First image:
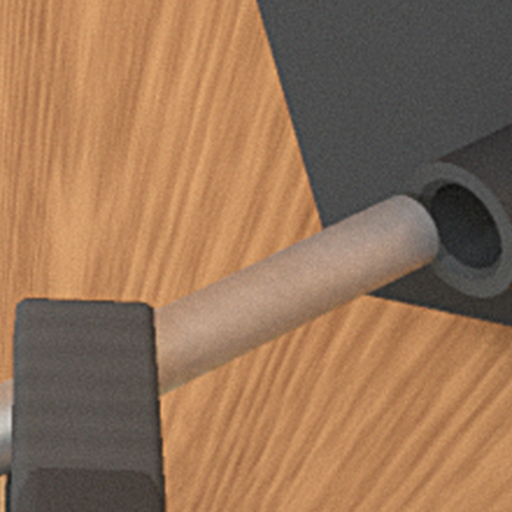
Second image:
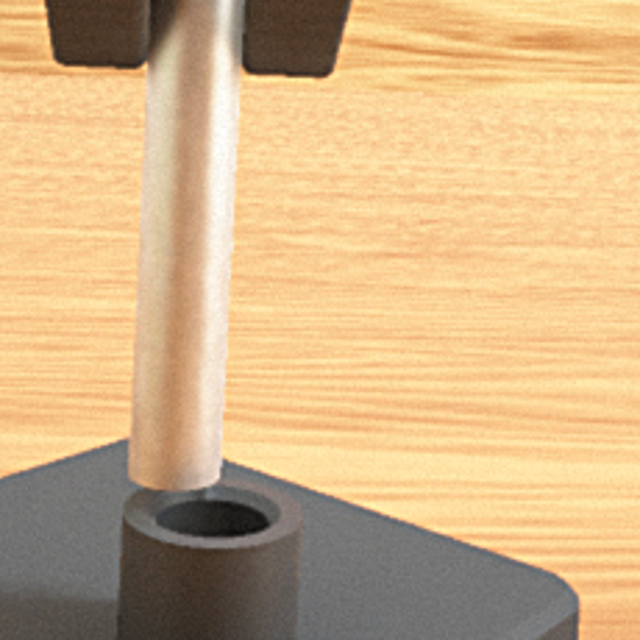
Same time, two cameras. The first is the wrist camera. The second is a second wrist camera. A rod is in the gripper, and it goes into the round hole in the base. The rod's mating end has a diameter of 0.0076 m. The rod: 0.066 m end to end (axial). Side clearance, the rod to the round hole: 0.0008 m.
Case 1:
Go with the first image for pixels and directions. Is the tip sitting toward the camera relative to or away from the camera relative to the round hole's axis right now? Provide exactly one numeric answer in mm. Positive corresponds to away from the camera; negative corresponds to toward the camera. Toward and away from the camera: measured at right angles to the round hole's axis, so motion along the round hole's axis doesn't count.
4
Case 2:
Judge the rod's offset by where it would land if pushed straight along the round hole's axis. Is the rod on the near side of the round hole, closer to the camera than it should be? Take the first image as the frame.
No
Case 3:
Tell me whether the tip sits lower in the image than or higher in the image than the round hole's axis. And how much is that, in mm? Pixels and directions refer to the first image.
2 mm higher
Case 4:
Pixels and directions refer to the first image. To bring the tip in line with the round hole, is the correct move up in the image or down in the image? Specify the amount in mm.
2 mm down
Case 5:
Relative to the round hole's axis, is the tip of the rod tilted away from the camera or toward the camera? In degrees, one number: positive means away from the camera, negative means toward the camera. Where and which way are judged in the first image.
0.0
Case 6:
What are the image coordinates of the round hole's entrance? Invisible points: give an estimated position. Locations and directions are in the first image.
[457, 230]
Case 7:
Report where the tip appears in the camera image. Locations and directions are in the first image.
[410, 229]
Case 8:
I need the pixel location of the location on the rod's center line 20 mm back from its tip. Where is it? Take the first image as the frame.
[250, 307]
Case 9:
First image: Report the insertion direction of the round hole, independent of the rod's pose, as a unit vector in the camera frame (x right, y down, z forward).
[0.89, -0.39, 0.26]
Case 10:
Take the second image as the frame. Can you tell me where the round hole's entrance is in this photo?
[213, 510]
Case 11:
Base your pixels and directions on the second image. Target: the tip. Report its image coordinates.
[174, 473]
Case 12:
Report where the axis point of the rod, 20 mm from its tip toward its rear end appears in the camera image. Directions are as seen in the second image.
[185, 233]
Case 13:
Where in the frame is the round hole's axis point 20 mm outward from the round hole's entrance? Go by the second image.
[225, 264]
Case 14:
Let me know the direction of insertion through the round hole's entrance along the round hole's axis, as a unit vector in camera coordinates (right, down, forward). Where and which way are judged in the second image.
[-0.05, 1.00, 0.07]
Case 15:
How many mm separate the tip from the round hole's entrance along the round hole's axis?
2 mm
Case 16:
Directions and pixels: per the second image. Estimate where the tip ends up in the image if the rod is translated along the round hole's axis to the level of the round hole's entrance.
[173, 493]
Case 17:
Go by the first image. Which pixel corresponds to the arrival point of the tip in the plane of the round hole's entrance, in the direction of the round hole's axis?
[423, 223]
